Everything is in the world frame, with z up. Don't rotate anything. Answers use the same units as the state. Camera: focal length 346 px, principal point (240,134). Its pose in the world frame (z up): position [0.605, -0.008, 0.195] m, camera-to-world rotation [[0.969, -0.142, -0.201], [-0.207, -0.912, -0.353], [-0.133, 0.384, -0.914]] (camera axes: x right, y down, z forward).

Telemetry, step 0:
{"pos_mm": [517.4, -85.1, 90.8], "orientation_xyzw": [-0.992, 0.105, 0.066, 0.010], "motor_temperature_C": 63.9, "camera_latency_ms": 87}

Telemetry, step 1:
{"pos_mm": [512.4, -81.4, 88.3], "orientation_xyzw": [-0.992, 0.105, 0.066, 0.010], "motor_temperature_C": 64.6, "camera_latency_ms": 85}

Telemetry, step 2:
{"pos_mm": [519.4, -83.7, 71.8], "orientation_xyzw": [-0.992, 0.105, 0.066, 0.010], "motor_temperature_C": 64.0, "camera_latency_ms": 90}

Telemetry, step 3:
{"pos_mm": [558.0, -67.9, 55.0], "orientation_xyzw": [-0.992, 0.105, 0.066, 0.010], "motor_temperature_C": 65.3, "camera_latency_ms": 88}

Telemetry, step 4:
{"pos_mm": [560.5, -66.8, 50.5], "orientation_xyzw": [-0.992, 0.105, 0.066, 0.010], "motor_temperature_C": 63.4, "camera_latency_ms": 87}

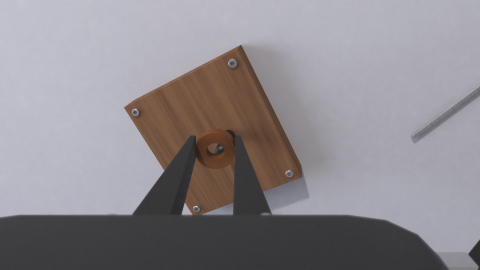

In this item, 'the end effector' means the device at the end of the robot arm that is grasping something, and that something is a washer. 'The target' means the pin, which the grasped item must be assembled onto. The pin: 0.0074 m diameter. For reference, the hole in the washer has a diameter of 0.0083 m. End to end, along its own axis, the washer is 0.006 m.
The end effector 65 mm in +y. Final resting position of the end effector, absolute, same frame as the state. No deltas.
[560.5, -1.8, 50.5]
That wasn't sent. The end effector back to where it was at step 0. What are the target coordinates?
[517.4, -85.1, 90.8]
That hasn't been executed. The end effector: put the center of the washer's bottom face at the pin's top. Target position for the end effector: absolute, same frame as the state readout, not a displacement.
[559.3, -75.0, 42.2]
